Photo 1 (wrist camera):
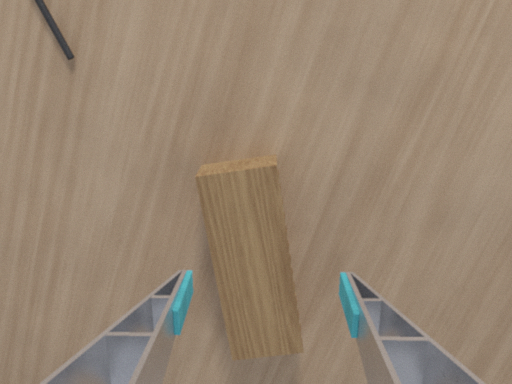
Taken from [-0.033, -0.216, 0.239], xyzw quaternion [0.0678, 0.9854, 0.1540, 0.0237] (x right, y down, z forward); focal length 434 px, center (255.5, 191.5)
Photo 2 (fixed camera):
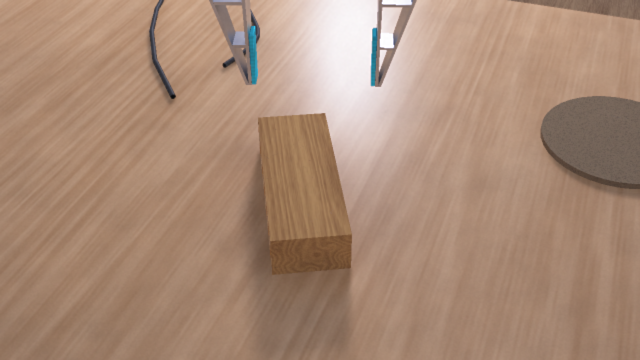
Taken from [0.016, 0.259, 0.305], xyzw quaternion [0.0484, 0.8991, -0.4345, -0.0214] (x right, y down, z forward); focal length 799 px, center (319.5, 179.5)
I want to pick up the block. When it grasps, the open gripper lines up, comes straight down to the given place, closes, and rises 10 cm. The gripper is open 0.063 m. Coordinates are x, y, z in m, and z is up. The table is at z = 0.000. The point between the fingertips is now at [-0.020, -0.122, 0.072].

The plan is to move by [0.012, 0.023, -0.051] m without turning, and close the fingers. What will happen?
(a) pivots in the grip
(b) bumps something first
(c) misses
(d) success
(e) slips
d
